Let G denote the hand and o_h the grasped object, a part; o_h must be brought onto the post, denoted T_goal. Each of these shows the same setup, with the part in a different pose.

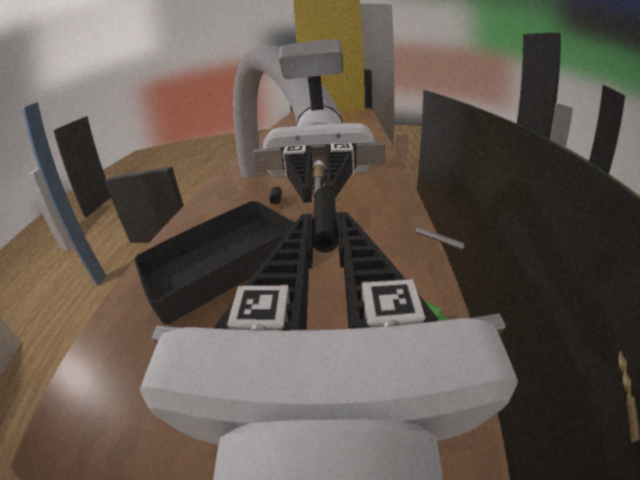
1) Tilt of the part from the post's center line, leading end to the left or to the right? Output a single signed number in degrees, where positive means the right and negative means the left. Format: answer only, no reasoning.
0
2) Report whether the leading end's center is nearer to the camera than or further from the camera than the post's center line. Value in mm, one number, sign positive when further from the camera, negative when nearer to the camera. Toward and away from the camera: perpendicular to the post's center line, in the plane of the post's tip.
-1.3
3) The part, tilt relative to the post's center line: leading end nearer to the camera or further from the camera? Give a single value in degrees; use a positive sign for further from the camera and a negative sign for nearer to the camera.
1
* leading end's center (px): [324, 195]
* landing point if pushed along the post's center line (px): [324, 195]
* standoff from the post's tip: 0.3 mm

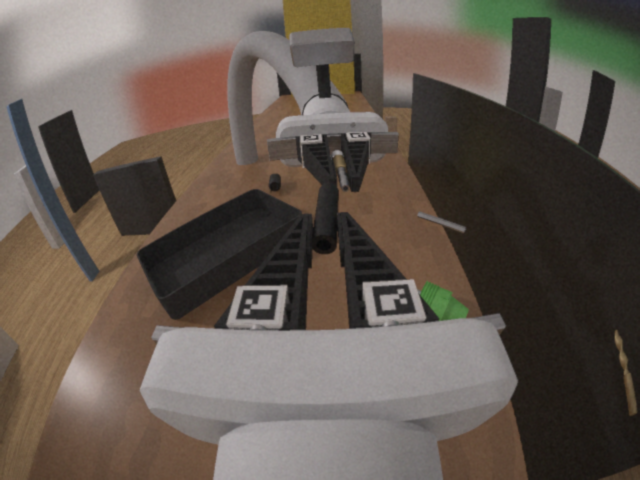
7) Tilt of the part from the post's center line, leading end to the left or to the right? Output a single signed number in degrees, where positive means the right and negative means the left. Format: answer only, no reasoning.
7
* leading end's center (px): [328, 191]
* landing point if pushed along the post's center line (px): [328, 188]
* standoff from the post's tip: 3.5 mm

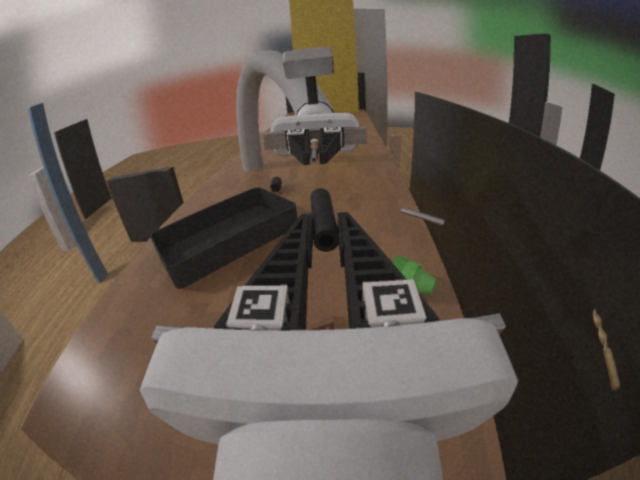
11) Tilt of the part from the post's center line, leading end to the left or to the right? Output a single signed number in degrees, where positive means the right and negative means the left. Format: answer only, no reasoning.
-3
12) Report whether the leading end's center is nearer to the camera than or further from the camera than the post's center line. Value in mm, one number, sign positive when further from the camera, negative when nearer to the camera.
-0.5
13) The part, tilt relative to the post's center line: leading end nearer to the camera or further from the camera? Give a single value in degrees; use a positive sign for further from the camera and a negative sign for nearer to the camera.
2
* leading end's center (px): [320, 197]
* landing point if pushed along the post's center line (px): [319, 159]
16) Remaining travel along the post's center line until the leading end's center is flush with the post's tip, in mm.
Unclear at this size: roughly 54 to 78 mm. A closer look would settle it.

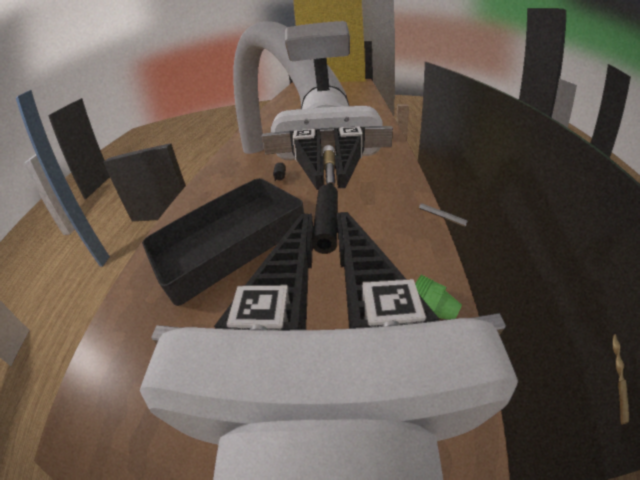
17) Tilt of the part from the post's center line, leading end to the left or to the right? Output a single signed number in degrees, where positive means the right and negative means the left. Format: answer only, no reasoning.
3
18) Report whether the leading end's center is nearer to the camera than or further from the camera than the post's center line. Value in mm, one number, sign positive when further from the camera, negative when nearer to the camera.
0.1
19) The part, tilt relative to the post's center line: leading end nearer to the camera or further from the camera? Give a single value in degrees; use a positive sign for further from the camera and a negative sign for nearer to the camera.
4
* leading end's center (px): [328, 193]
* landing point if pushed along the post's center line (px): [327, 185]
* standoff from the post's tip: 8.6 mm

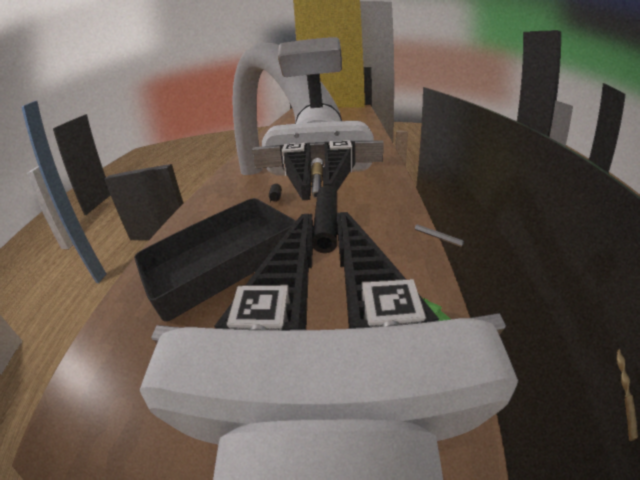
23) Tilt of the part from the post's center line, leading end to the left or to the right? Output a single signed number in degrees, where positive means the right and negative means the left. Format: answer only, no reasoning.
3
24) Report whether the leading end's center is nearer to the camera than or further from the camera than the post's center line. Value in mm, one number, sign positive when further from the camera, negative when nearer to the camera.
-1.3
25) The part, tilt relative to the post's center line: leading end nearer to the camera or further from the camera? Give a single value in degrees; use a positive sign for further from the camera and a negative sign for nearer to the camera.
0
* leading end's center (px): [327, 194]
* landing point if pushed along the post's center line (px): [327, 192]
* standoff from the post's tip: 1.9 mm

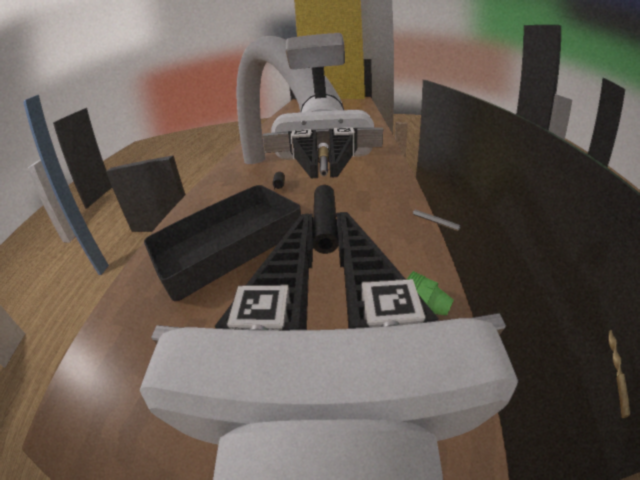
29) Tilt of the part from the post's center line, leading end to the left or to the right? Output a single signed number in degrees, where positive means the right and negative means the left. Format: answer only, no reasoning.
0
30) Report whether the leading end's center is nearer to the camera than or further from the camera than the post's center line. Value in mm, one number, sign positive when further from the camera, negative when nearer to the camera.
0.1
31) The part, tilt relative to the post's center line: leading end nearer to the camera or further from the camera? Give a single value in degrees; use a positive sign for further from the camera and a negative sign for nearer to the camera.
0
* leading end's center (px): [324, 193]
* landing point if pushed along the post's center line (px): [323, 173]
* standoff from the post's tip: 27.9 mm

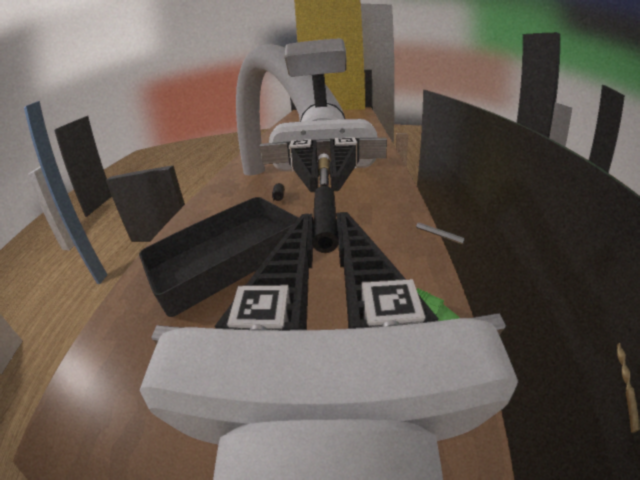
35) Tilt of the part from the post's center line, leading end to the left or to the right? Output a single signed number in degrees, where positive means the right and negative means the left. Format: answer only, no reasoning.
0
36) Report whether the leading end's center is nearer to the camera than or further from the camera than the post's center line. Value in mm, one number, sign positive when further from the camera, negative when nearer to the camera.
0.0
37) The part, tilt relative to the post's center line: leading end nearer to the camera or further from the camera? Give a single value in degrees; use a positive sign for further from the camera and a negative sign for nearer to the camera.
0
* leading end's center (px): [324, 194]
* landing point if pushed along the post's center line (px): [324, 186]
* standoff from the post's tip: 10.9 mm

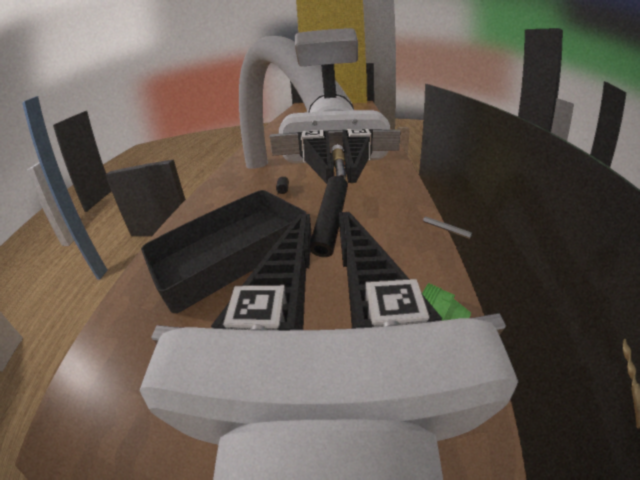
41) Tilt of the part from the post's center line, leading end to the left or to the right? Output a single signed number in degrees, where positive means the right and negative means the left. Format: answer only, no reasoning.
14
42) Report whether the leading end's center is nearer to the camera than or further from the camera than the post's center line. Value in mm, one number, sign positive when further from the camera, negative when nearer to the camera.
-1.1
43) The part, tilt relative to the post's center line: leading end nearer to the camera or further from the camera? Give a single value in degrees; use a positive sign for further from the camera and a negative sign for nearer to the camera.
-13
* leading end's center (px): [337, 183]
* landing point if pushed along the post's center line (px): [337, 177]
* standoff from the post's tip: 9.0 mm
